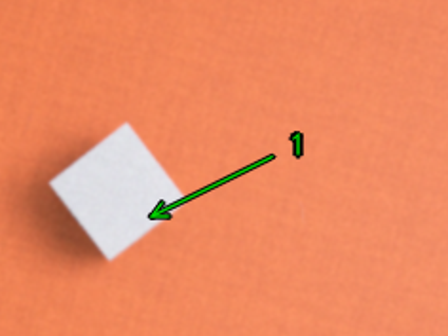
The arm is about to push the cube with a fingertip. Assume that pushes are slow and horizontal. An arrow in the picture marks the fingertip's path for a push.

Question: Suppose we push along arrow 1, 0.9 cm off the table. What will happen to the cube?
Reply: It slides, and turns clockwise by about 35° (seen from above).
